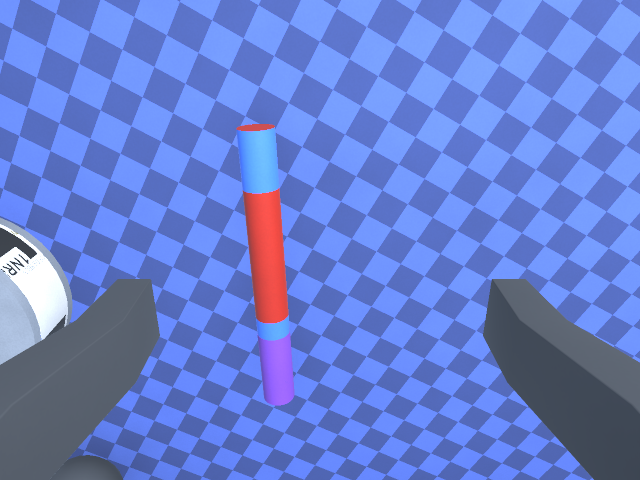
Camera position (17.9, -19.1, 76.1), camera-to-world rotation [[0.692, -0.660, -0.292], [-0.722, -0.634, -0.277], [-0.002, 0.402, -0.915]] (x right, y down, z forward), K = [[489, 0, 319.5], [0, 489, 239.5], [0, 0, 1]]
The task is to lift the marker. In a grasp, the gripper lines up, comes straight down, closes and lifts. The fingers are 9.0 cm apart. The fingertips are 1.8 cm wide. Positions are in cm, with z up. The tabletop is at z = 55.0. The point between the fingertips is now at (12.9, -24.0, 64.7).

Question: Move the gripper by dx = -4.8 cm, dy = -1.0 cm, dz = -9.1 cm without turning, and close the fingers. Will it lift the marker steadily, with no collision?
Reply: Yes.

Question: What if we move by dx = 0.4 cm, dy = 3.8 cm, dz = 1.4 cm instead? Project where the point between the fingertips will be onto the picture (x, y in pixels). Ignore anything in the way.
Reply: (210, 230)

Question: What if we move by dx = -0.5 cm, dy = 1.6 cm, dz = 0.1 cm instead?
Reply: (263, 286)
